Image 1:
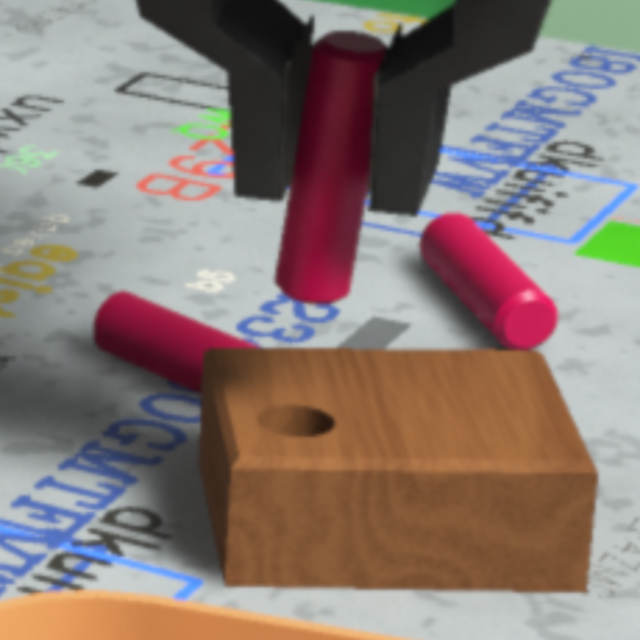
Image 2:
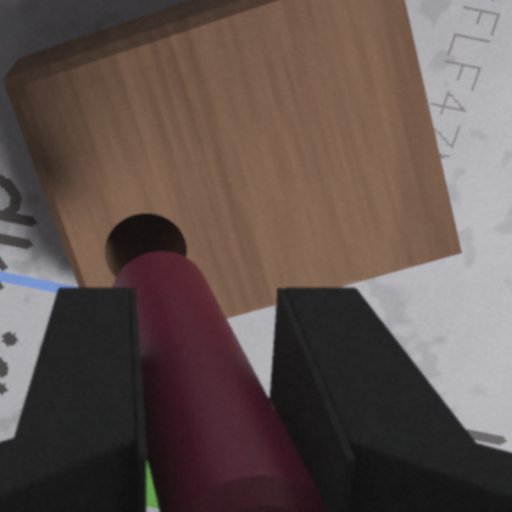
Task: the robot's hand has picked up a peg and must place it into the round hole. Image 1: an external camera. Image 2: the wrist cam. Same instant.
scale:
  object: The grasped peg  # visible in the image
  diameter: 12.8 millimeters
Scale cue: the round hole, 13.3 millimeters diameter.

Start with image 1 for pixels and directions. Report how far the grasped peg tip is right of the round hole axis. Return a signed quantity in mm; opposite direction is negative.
1.1
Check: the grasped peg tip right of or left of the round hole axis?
Right
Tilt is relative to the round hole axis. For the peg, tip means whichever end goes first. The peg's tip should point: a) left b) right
b
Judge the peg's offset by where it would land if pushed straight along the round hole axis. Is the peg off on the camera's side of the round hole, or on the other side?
the other side
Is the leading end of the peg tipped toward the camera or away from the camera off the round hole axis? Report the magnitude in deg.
1° away
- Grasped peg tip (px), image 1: [310, 292]
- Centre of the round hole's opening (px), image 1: [296, 421]
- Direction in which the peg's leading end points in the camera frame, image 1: [-0.06, 0.91, 0.41]
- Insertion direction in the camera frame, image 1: [0.04, 0.93, 0.37]
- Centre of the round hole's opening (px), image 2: [145, 251]
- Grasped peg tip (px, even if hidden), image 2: [157, 292]
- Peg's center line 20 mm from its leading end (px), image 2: [188, 373]
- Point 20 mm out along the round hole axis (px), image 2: [152, 308]
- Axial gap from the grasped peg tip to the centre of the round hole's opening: 22.6 mm
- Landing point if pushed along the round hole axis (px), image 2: [148, 230]
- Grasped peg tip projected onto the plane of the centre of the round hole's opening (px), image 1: [303, 413]
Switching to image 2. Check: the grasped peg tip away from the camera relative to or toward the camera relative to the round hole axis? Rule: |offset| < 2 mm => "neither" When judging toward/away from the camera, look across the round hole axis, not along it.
Toward
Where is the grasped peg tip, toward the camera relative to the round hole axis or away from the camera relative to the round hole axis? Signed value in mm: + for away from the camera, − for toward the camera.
-3.6
